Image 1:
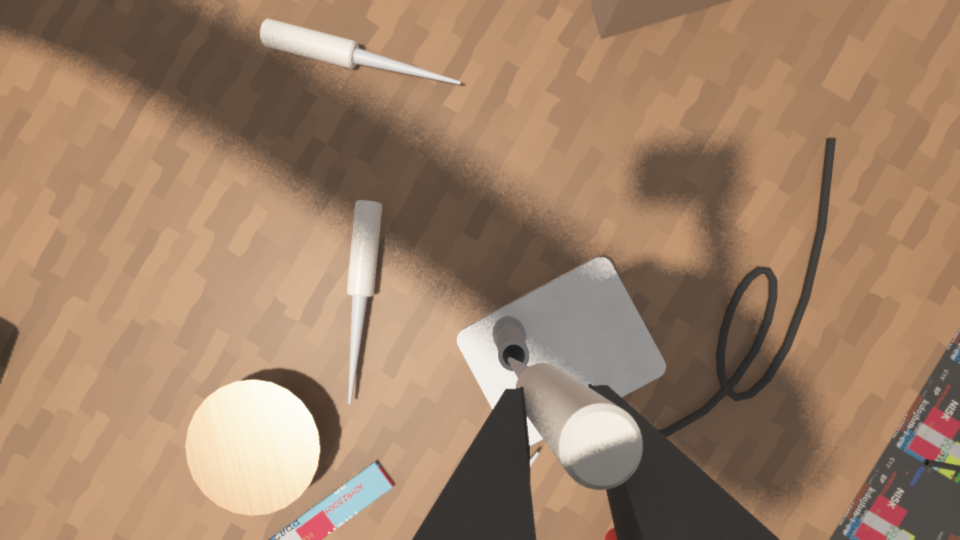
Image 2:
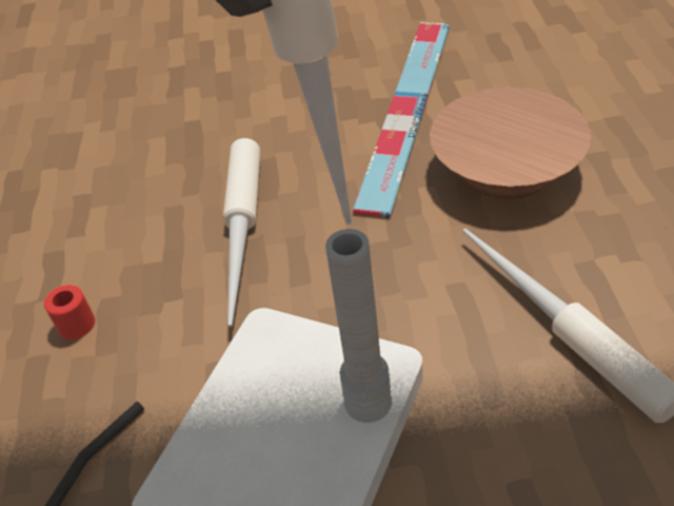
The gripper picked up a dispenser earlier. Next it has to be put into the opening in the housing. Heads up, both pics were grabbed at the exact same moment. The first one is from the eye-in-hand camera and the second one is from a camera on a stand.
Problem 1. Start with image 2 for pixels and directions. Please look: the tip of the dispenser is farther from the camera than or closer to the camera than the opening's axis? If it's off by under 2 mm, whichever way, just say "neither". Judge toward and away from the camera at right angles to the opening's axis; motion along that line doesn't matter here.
neither

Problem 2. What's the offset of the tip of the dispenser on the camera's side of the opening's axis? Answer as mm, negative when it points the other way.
-1.1

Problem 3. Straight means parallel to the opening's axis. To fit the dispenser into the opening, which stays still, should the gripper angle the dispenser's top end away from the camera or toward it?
Angle the top end 5 degrees away from the camera.

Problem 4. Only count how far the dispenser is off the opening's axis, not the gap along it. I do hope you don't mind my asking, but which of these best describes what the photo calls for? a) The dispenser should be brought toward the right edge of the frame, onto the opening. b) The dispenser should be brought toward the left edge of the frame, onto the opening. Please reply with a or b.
b

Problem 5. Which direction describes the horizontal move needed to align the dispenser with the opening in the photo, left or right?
Left

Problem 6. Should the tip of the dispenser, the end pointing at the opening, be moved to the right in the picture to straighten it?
No

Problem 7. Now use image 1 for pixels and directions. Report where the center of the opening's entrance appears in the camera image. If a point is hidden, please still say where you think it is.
[513, 355]

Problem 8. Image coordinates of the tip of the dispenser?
[509, 359]

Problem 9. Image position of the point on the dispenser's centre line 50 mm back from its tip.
[538, 386]

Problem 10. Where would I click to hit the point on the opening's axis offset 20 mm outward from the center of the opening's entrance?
[516, 365]

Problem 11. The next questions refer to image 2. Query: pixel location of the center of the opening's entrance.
[347, 244]

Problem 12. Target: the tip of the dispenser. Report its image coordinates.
[348, 222]

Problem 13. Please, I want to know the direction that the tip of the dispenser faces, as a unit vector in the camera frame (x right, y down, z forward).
[0.15, 0.61, 0.78]

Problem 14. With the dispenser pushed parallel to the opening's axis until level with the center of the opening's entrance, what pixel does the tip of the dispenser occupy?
[351, 240]

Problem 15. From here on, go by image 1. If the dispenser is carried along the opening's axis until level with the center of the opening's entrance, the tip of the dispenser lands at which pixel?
[509, 356]

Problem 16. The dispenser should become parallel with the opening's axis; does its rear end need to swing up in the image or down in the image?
Down

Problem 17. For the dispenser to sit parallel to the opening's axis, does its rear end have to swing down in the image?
Yes
